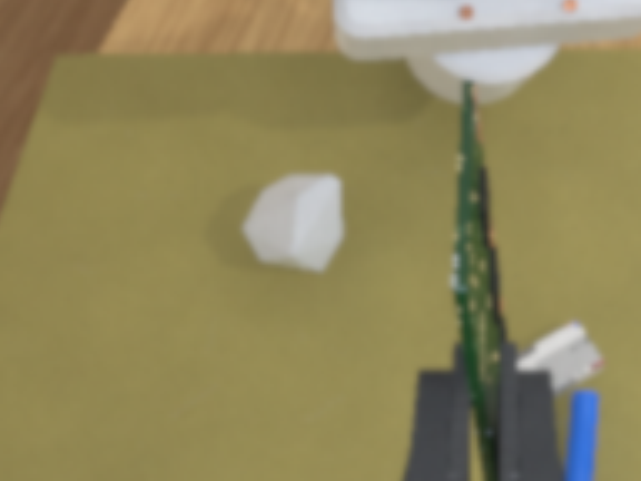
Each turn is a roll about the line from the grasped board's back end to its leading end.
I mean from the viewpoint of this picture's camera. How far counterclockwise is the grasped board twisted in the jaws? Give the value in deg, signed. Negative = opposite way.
6
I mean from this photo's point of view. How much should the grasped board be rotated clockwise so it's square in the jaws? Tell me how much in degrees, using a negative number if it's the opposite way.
6
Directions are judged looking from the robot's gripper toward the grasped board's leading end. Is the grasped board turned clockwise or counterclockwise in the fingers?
Counterclockwise
